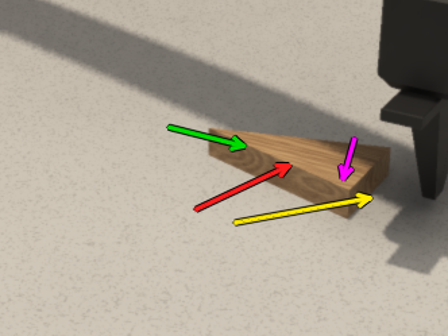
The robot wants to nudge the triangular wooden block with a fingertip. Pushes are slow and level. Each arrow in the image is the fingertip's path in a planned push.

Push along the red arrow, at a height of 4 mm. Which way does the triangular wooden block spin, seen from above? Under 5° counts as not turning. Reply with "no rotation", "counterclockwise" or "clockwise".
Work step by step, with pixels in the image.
The push goes from [196, 209] to [288, 165].
In the image, it goes mostly right.
The center of mass is at [313, 168]. Projected to the push's height, it's at [313, 174].
The push's line passes above the center of mass.
Pushing right, above the center of mass, turns it clockwise.
Answer: clockwise
